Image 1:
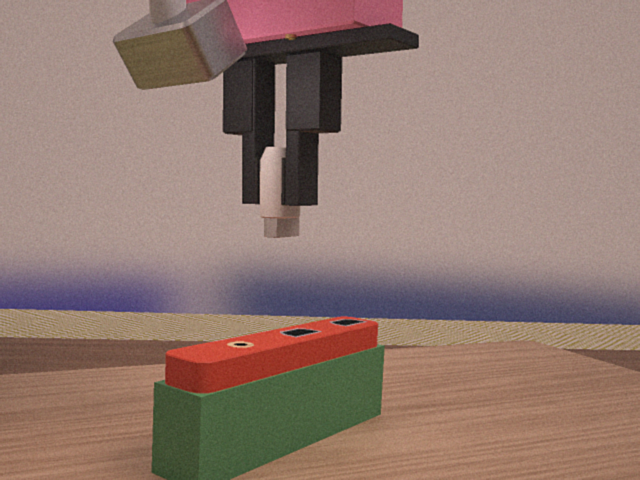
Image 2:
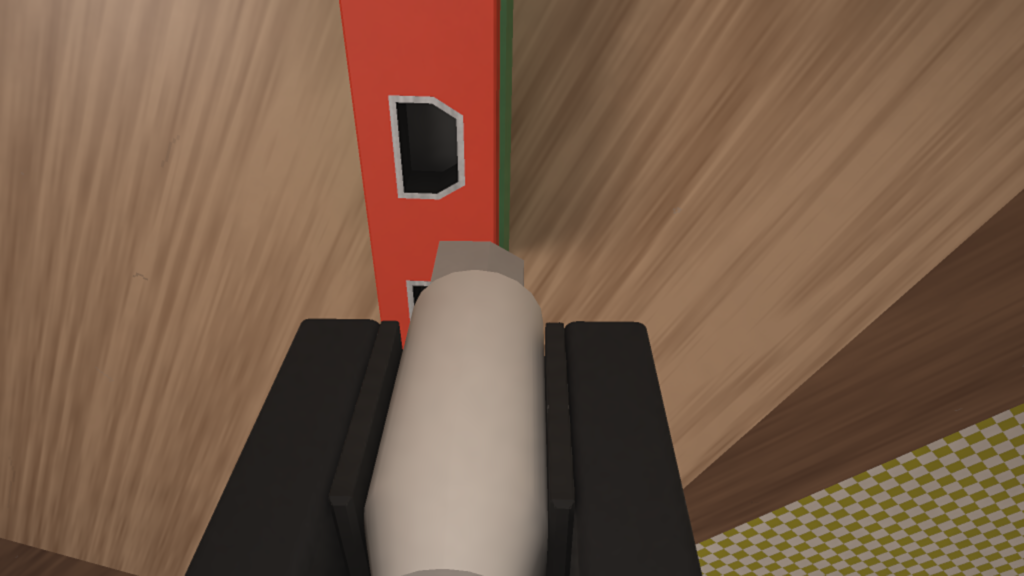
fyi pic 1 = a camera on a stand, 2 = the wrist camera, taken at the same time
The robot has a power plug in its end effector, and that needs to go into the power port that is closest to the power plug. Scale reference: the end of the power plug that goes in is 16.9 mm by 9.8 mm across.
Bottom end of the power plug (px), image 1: (280, 236)
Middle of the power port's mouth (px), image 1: (298, 332)
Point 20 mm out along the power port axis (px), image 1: (300, 289)
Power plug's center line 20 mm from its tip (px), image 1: (280, 193)
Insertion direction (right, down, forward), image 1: [-0.05, 1.00, 0.09]
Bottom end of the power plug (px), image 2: (484, 299)
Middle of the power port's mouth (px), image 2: (428, 150)
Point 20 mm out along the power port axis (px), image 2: (410, 207)
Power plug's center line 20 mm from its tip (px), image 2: (471, 418)
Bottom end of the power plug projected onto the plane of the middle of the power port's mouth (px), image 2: (501, 146)
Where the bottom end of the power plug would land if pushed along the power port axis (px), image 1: (276, 328)
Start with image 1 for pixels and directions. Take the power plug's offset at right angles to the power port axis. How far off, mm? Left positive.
11 mm
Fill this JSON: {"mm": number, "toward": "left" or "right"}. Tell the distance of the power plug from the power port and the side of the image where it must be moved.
{"mm": 11, "toward": "right"}
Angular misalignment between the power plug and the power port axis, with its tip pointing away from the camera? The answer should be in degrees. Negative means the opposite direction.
+1
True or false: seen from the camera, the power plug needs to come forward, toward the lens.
True
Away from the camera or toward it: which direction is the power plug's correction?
Toward the camera.
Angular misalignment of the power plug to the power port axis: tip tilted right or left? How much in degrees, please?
2° right
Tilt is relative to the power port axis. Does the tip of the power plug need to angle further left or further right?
Further left
